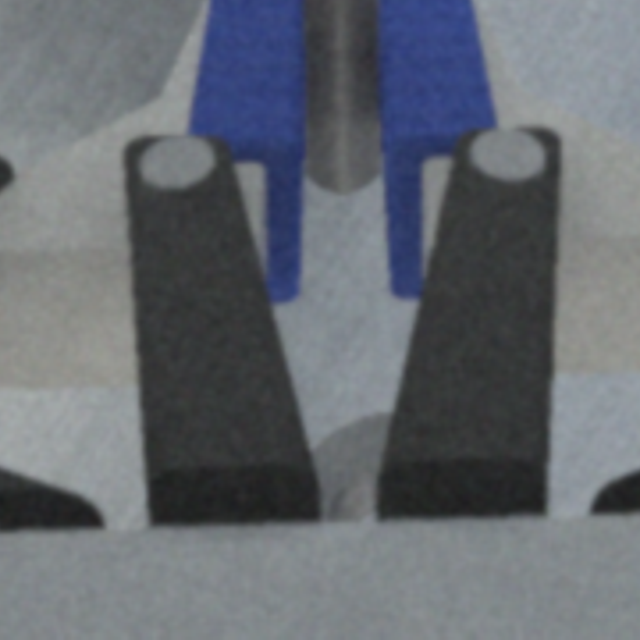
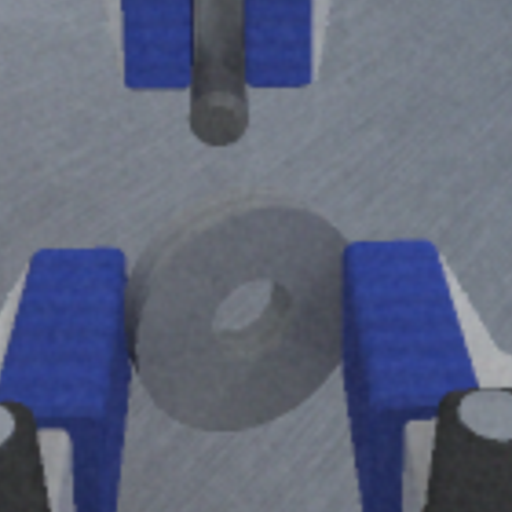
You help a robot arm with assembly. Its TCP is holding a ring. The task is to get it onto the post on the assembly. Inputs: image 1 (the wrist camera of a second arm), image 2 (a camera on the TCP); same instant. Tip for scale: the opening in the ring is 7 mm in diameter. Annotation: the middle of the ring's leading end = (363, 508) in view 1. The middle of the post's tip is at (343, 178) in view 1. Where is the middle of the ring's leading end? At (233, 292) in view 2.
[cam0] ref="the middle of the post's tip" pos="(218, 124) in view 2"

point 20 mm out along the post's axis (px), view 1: (346, 381)
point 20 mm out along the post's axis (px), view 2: (218, 224)
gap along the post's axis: 32.0 mm
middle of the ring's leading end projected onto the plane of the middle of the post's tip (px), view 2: (231, 115)
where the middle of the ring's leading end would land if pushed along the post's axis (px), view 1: (359, 185)

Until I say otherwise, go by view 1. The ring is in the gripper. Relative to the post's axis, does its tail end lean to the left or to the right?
right

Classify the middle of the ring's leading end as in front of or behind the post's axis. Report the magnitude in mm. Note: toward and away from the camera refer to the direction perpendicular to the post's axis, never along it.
1.0 mm in front

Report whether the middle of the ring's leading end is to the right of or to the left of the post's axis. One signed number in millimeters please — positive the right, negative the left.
+1.3

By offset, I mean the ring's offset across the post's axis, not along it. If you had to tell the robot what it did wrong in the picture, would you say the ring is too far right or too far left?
I'd say it's too far right.
